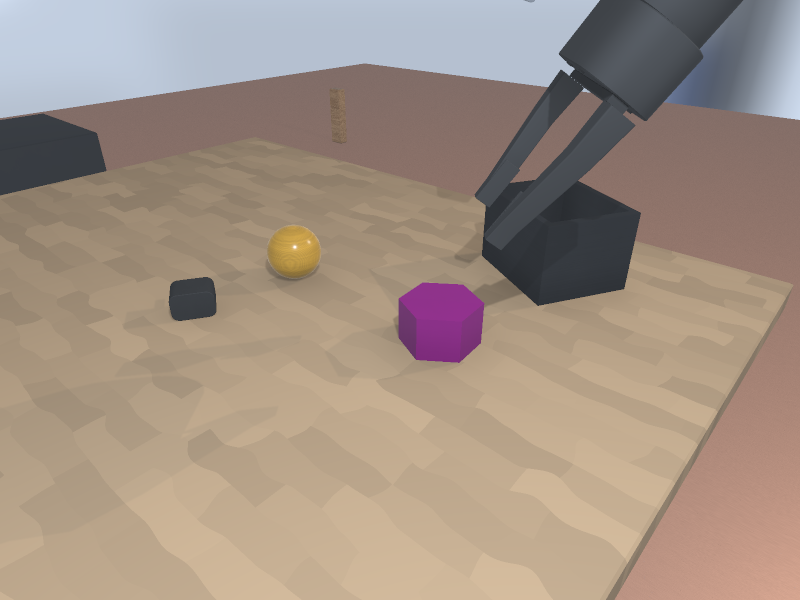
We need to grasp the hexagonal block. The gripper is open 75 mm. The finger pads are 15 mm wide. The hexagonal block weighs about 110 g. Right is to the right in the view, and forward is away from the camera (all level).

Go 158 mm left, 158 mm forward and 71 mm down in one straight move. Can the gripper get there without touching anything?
No
